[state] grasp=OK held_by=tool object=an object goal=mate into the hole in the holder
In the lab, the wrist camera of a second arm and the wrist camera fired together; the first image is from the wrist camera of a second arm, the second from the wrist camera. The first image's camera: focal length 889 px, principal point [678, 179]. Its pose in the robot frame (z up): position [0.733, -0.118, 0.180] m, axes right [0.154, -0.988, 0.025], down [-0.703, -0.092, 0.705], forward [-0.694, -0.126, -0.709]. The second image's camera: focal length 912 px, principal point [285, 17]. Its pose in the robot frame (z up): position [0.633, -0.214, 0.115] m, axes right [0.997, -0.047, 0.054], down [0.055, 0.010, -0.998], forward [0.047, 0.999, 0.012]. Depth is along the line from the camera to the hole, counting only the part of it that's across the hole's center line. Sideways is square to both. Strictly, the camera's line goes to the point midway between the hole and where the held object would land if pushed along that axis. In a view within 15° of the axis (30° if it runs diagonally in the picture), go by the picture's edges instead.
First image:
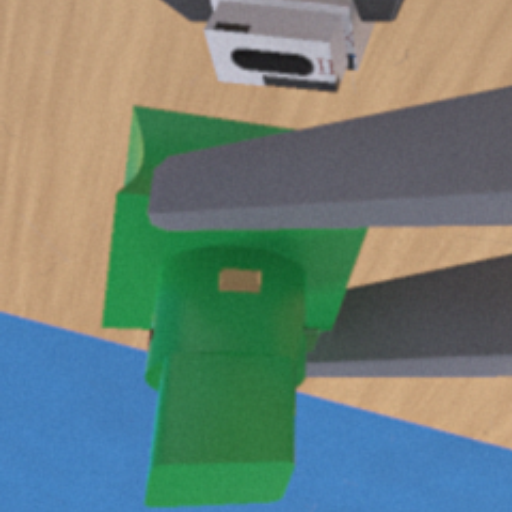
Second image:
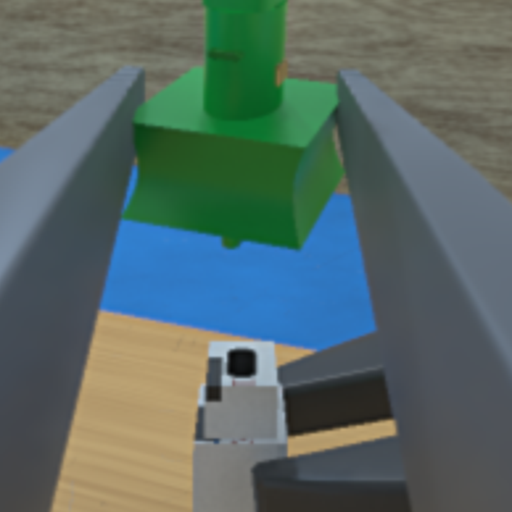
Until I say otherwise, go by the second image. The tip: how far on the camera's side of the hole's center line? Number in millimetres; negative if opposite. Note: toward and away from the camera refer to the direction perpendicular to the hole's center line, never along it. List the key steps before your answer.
The second image: tip at [239, 233], hole at [241, 362]
The first image: tip at [244, 157], hole at [272, 62]
Let g be the gap along the axis, d the offset away from the second image's camera, and s the offset to the right in the second image
s ≈ -0.8 mm
In the second image it looks 19.0 mm out along the axis: 0.94 g + 0.35 d = 19.0
In the first image it looks 1.9 mm across the axis (right is positive): -0.9 d - 0.43 s = 1.9
Solving: g = 20.9 mm, d = -1.7 mm
Answer: 1.7

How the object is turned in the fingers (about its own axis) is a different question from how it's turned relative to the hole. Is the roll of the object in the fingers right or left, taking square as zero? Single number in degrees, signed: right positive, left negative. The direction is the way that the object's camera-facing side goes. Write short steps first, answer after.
Across its tip, its midline runs from [230, 232] to [247, 235]
Square in the fingers, that would run from [230, 233] to [248, 233]
So it's rolled about 18° left
Answer: -18

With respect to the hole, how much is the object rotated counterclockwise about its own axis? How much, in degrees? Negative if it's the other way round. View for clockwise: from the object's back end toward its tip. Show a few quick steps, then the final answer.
Across its tip, its midline runs from [230, 232] to [247, 235]
Matched to the hole, that would run from [230, 233] to [248, 233]
So it's rolled about 18° clockwise
Answer: -18

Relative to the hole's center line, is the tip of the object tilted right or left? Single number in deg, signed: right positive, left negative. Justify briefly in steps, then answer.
Tip at [239, 233]
30 mm back along its center line: [245, 50]
If it were straight, that would be at [242, 43]
The difference has a component of 3.0 px right
At about 6.53 px/mm, that's 3.0 / 6.53 = 0.5 mm
Its back end leans asin(0.5 / 30) = 1° that way, so its tip points left
Answer: -1

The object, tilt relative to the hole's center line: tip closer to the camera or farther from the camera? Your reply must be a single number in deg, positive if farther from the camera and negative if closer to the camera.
14
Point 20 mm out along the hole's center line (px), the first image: [233, 148]
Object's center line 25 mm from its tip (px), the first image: [234, 293]
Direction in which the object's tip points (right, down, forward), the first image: [-0.26, -0.72, 0.64]
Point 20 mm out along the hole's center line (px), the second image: [244, 236]
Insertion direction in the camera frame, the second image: [-0.02, 1.00, -0.01]
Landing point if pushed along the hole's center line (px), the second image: [236, 366]
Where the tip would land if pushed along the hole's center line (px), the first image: [284, 67]
